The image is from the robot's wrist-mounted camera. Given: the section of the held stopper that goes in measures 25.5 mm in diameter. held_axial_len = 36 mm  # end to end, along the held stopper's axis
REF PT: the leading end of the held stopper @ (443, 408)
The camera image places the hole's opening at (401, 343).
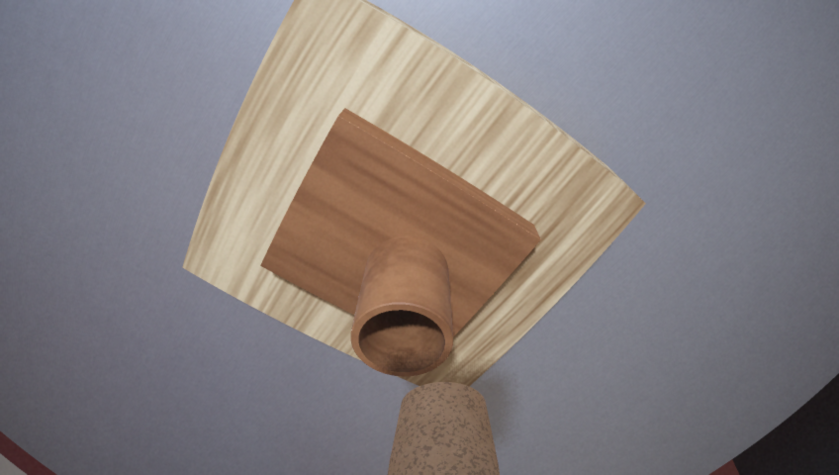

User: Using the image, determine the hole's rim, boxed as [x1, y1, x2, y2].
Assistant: [358, 310, 445, 372]

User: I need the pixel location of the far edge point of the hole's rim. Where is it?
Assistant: (402, 372)

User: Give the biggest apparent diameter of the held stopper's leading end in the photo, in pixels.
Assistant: 85 px

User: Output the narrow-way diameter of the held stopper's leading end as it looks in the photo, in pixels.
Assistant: 48 px

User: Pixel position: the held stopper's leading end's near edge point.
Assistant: (445, 381)

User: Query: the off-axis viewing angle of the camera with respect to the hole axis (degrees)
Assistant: 44 degrees

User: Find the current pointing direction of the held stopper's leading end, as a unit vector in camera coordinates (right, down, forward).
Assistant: [0.04, -0.52, 0.85]

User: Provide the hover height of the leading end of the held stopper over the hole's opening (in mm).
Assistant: 24 mm

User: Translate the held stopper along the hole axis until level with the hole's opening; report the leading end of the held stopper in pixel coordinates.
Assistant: (441, 345)

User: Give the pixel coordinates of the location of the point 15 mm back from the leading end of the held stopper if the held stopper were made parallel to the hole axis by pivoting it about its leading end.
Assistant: (444, 456)

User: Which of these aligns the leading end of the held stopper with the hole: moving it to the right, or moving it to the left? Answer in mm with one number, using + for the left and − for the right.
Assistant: 12

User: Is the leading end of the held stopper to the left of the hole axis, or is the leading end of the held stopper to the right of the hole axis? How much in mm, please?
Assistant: Right, 12 mm
